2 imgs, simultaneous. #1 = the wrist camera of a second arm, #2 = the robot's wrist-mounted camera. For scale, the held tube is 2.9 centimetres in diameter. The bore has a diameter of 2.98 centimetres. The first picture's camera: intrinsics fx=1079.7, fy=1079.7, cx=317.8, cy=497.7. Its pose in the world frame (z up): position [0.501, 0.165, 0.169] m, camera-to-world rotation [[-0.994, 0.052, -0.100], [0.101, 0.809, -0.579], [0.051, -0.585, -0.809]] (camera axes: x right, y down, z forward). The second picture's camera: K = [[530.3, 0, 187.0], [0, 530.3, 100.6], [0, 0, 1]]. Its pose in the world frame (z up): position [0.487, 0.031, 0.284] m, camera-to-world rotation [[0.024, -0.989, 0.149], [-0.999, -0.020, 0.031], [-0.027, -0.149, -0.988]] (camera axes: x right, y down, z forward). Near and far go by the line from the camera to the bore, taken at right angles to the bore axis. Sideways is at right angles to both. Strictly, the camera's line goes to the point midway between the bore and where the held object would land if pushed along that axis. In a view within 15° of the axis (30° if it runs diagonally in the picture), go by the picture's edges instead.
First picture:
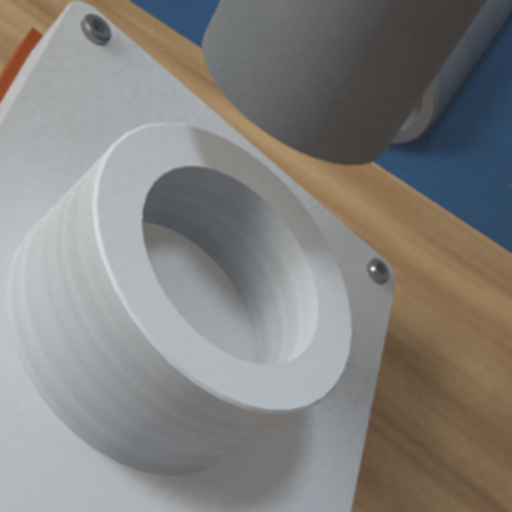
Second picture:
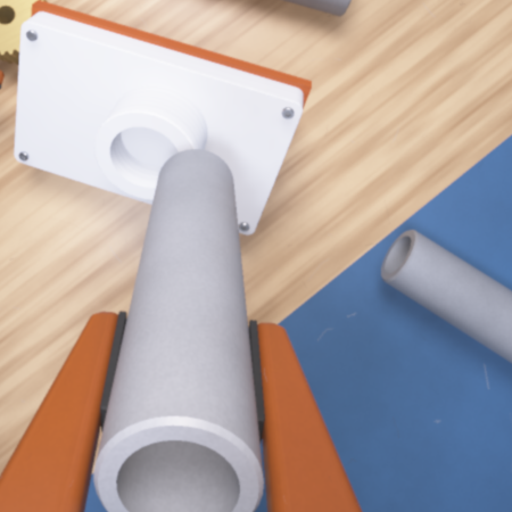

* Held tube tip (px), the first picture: (298, 89)
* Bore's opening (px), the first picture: (235, 264)
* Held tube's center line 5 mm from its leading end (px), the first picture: (316, 59)
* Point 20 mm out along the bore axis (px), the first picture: (335, 184)
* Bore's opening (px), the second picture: (144, 158)
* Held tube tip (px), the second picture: (195, 184)
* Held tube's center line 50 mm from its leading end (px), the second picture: (191, 261)
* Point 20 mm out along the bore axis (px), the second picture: (129, 188)
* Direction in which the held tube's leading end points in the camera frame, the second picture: [0.04, -0.29, 0.96]
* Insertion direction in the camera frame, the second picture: [0.21, -0.48, 0.85]
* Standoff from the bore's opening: 0.0121 m
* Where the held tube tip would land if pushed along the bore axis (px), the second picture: (201, 165)
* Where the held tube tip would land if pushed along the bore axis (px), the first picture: (244, 139)
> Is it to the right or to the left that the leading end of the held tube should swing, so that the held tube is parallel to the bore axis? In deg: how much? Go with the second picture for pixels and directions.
Right, 5°
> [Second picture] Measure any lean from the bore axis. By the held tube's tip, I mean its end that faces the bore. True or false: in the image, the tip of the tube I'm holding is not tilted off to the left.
False
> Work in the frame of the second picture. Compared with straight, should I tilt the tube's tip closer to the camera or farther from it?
Closer to the camera.
